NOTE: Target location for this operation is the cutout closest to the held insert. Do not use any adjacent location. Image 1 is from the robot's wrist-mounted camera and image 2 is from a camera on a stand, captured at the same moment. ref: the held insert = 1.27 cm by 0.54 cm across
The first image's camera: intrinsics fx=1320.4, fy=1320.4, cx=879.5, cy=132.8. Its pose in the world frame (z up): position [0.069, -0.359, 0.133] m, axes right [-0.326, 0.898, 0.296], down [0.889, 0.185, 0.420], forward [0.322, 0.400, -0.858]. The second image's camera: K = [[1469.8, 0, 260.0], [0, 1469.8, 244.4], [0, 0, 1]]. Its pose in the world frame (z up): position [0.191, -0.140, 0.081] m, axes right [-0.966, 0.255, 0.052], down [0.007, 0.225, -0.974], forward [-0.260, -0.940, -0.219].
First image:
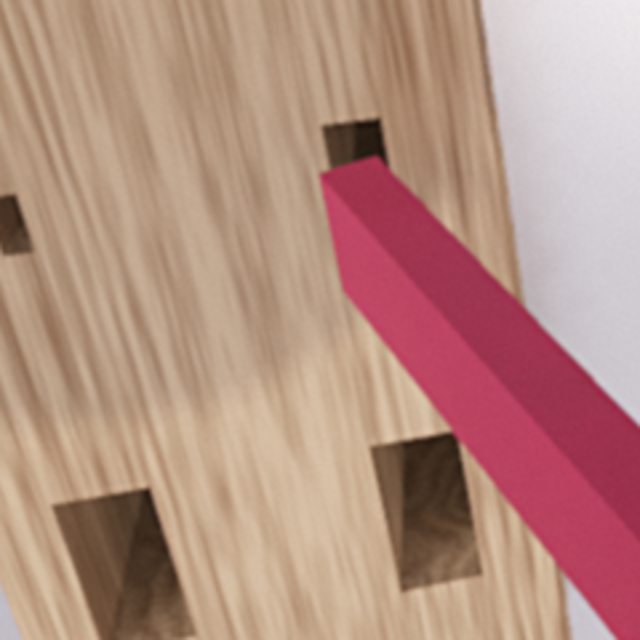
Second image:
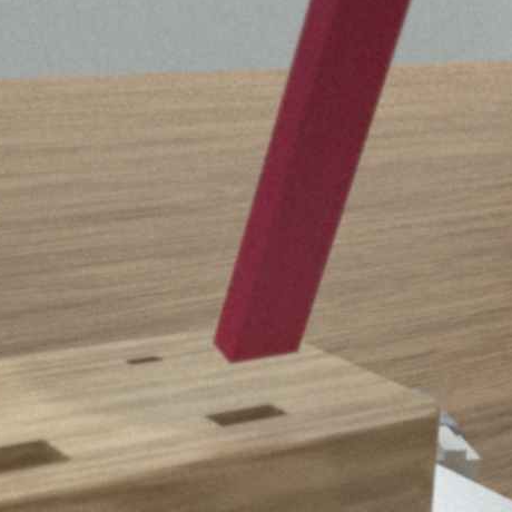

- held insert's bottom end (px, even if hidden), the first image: (356, 220)
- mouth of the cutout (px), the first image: (362, 178)
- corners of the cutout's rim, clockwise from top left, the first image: (320, 124), (380, 117), (401, 229), (344, 237)
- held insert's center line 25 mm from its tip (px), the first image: (464, 344)
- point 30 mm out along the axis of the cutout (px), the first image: (347, 342)
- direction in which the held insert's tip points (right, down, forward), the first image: [-0.63, -0.36, 0.69]
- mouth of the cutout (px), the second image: (246, 415)
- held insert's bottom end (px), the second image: (254, 351)
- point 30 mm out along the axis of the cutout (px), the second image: (256, 228)
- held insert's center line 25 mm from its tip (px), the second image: (294, 217)
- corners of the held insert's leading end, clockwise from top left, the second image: (218, 349), (277, 339), (289, 353), (230, 364)
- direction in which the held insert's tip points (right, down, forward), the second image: [-0.24, 0.83, 0.51]
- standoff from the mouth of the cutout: 10.3 mm
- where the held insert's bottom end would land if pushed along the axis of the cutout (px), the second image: (251, 414)
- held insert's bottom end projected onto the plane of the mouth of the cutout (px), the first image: (360, 171)
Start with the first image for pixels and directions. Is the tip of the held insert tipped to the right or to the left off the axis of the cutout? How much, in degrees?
21 degrees left
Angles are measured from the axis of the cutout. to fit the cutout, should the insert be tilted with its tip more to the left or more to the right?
right
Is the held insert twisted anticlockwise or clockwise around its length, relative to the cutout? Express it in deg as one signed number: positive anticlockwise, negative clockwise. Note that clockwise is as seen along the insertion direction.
0
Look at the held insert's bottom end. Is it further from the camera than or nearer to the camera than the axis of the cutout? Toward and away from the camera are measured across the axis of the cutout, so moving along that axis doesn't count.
nearer
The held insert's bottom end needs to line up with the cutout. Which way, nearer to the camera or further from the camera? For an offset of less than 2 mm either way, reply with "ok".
ok
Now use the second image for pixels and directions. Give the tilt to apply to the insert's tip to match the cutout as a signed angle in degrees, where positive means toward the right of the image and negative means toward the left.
+11°
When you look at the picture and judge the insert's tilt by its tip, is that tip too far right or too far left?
The tip is too far left.
